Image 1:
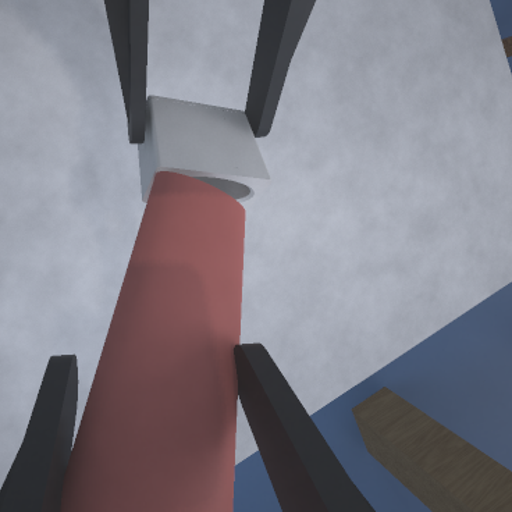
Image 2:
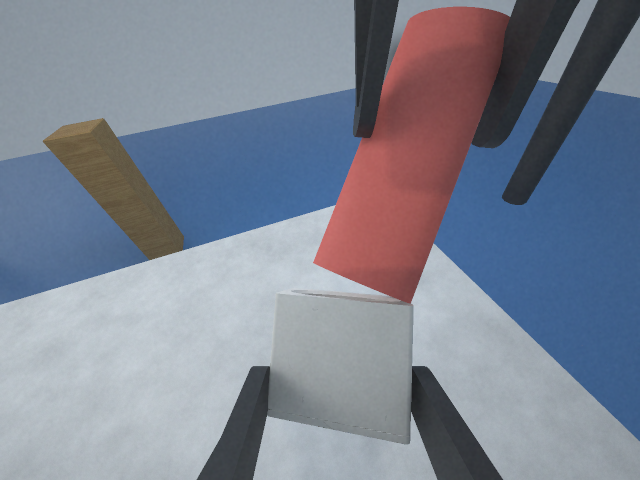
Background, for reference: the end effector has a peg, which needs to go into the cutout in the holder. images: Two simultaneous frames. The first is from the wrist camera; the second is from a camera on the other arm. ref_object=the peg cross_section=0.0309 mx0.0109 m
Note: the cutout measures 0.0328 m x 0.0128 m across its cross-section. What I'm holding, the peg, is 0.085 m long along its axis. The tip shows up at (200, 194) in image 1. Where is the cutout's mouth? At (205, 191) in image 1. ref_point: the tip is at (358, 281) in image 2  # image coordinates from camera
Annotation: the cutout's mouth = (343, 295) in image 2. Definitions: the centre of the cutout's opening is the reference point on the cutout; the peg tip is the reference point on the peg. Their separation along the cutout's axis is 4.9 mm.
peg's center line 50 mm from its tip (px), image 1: (171, 372)
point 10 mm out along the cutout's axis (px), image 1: (211, 217)
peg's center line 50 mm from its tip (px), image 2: (417, 127)
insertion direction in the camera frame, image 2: [-0.06, 0.99, -0.10]
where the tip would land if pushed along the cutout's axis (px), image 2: (357, 298)
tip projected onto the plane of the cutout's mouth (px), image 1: (198, 181)

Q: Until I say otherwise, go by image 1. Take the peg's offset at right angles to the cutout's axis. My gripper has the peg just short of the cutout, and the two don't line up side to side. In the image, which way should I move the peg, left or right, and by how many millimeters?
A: Right, 1.7 mm

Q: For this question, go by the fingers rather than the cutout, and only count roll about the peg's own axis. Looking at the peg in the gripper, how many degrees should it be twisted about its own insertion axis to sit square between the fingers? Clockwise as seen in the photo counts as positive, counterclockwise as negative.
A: -21.0°

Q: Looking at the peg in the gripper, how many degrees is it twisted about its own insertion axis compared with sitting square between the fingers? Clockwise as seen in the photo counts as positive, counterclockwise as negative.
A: 21.0°

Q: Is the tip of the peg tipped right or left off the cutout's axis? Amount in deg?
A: right, 15.7°

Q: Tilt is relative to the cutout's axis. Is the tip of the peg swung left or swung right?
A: It's swung right.

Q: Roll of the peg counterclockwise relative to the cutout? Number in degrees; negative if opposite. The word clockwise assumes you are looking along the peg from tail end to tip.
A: -6.8

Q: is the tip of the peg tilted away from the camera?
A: yes

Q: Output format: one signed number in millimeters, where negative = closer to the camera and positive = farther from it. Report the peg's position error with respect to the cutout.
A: -6.1

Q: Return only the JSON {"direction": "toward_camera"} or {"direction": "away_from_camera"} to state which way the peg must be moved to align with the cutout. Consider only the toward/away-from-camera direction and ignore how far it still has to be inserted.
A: {"direction": "away_from_camera"}

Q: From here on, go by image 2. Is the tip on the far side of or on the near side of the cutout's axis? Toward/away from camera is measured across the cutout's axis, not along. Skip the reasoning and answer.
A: near side

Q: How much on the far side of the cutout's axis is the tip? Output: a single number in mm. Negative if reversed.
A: -4.7
